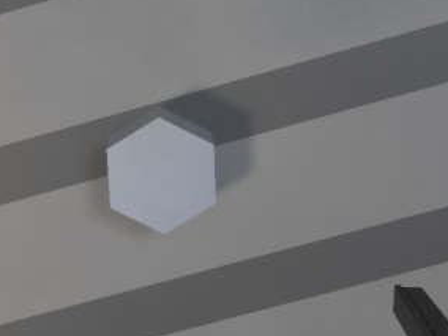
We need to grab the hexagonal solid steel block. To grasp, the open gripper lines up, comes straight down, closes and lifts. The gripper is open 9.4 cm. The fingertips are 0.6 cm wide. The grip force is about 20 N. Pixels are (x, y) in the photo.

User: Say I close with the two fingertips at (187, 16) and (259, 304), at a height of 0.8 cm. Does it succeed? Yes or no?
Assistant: No
